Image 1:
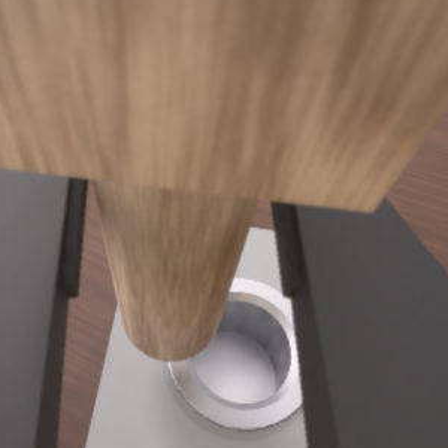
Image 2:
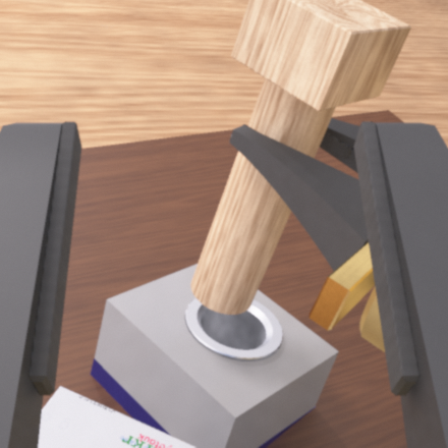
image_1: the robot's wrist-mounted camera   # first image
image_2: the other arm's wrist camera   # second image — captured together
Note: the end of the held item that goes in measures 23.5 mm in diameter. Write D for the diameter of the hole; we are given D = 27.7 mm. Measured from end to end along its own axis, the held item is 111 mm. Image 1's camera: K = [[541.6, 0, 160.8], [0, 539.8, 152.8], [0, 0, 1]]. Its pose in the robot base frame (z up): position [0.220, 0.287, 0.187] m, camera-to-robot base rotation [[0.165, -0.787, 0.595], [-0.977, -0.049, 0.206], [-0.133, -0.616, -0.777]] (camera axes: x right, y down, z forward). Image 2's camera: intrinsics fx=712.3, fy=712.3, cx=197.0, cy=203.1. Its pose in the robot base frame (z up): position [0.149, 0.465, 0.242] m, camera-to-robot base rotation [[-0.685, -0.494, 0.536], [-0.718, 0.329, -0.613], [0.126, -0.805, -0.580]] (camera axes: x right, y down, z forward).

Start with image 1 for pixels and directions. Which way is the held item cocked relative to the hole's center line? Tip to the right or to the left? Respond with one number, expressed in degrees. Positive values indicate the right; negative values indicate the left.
-1
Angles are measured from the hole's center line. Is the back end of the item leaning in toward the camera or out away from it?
toward
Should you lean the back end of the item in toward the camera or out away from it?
away
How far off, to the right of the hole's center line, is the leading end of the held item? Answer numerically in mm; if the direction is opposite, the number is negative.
-19.2
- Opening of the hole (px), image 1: (241, 347)
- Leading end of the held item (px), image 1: (170, 309)
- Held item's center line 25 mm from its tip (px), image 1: (172, 270)
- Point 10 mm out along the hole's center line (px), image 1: (246, 334)
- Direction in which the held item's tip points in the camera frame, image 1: [0.00, 0.55, 0.84]
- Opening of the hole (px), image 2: (234, 322)
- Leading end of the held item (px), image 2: (221, 292)
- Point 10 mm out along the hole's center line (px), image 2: (241, 303)
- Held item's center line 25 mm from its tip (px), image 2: (242, 238)
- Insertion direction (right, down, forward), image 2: [-0.22, 0.84, 0.49]
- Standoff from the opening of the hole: 25.1 mm
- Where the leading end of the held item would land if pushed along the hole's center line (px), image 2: (205, 343)
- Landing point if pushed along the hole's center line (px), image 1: (169, 343)
